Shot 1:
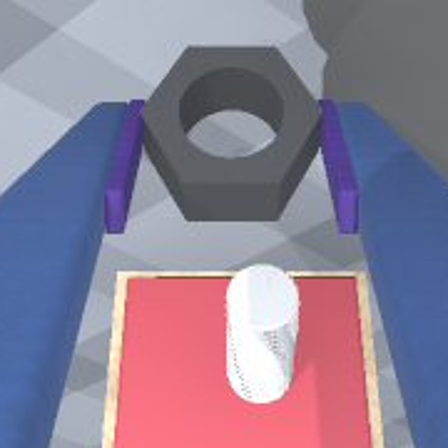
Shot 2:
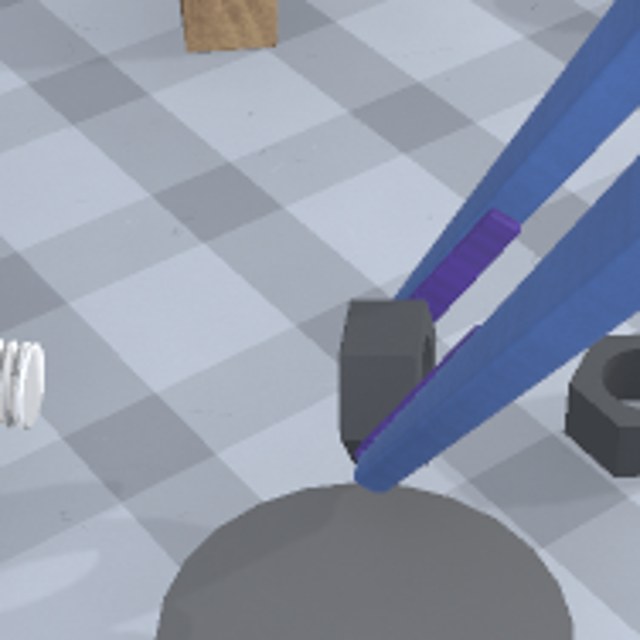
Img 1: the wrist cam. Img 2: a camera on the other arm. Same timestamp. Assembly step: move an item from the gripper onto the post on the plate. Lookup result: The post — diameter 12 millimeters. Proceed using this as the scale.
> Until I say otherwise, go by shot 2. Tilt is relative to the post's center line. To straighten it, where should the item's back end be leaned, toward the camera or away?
It should be leaned away from the camera.
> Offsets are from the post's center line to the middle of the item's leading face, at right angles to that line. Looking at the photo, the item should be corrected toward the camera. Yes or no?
Yes
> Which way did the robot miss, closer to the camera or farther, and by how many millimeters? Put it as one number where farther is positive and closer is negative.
+2.2 mm
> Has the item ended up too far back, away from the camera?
Yes
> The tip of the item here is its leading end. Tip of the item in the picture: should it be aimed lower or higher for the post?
higher
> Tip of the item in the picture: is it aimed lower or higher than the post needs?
lower
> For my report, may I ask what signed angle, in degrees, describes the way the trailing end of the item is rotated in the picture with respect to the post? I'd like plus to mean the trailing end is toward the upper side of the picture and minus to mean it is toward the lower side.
+4°
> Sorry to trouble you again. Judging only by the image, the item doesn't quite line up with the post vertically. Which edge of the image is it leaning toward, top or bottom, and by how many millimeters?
Top, 4.8 mm
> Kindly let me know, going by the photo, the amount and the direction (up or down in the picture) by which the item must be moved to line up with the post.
Down, 4.8 mm
